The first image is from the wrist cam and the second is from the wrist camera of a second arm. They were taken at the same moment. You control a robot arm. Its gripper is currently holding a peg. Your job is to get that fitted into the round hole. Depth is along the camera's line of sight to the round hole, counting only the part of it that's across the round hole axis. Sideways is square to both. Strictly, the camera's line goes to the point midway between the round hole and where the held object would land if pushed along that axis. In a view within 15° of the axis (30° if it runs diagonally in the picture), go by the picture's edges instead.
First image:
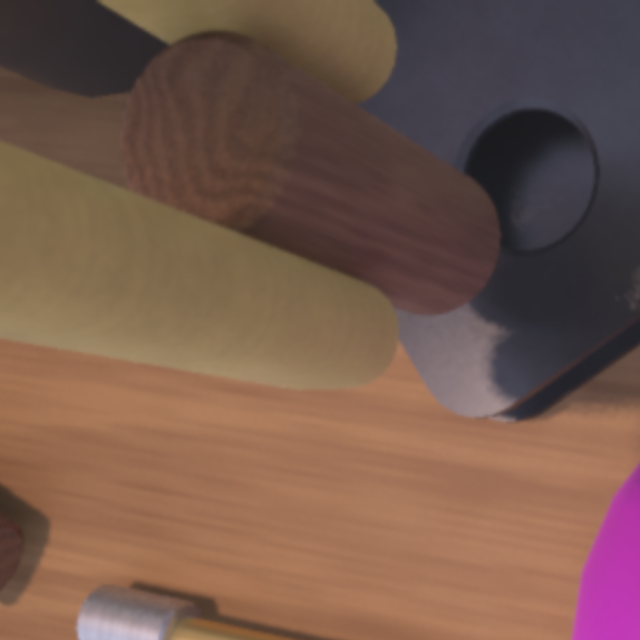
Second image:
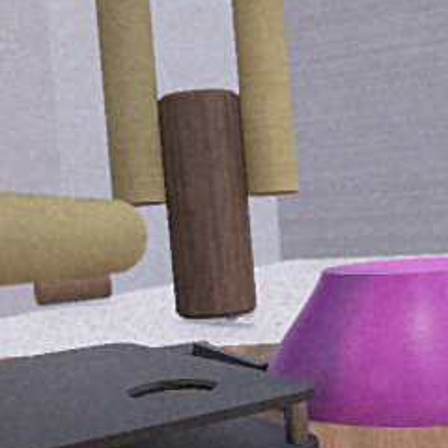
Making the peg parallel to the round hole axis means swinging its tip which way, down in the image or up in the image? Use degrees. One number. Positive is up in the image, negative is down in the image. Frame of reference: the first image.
1
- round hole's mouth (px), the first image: [524, 177]
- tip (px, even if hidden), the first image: [435, 243]
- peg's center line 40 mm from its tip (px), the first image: [240, 151]
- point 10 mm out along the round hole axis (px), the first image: [495, 157]
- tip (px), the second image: [217, 313]
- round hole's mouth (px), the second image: [172, 388]
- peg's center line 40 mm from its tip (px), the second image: [200, 122]
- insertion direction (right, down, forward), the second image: [0.07, 1.00, 0.06]
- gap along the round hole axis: 16.1 mm
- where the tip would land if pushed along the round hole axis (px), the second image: [222, 389]
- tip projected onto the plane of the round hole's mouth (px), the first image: [487, 266]
